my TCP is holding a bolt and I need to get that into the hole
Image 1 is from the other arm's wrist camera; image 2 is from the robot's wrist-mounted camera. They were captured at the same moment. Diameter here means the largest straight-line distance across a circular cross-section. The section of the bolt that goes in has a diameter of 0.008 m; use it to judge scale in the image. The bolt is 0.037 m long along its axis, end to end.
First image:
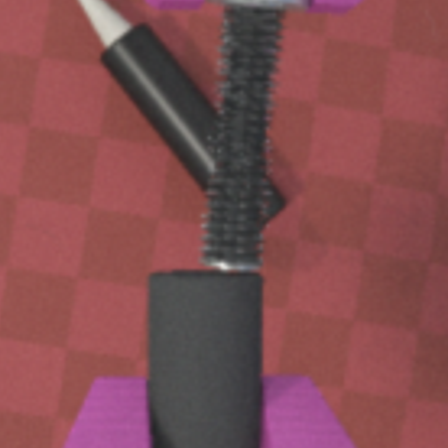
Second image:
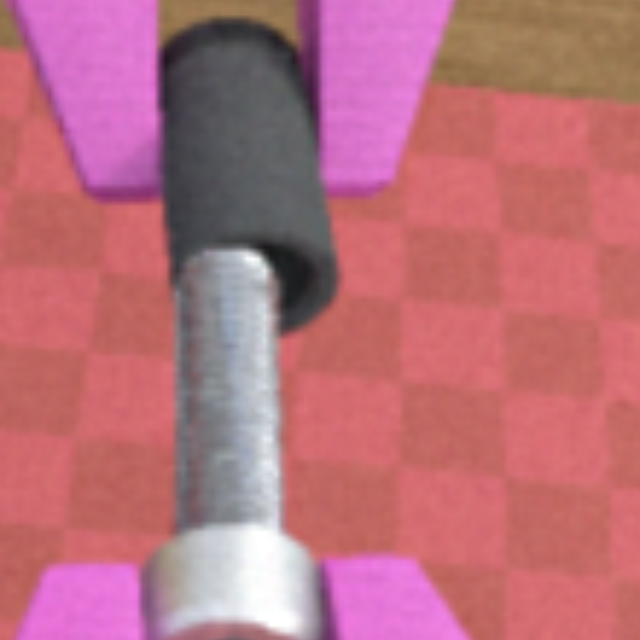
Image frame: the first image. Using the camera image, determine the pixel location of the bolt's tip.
(230, 265)
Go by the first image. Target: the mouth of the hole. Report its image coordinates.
(205, 273)
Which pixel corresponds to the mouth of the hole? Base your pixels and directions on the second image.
(256, 288)
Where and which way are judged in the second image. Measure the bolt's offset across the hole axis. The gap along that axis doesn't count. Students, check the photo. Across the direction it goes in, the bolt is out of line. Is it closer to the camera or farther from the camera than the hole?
Closer
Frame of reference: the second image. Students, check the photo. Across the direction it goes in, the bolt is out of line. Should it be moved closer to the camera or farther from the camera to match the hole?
Farther
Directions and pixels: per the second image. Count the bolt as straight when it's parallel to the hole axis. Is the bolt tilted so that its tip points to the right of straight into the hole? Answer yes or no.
yes
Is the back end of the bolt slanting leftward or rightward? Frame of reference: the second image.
It slants leftward.
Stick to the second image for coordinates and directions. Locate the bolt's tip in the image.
(225, 283)
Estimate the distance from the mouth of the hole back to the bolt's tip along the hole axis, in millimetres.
1.0
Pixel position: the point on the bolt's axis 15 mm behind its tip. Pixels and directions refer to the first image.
(242, 135)
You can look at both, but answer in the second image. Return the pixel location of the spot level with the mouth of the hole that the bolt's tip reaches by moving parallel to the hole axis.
(224, 274)
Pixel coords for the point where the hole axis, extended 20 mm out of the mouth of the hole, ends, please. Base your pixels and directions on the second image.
(283, 488)
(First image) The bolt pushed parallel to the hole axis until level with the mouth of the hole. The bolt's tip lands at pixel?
(230, 274)
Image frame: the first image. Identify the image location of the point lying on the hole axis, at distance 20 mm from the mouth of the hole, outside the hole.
(206, 101)
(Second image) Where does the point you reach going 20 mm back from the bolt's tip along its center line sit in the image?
(228, 473)
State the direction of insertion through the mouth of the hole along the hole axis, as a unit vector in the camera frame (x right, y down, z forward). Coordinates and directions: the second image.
[-0.01, -0.76, 0.65]
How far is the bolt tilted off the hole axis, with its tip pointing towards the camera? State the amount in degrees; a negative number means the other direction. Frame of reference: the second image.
-5
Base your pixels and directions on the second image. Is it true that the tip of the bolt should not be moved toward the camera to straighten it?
No
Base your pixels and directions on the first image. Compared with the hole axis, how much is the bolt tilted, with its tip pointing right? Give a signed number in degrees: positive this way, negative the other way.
-5
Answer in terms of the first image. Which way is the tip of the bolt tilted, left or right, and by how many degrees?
Left, 5 degrees
